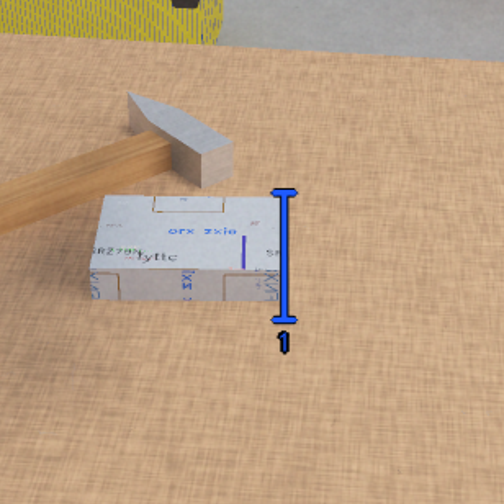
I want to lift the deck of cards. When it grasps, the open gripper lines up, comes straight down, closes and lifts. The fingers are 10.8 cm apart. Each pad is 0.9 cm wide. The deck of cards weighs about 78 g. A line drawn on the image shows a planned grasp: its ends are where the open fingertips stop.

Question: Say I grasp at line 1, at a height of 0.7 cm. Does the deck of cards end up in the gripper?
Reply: Yes
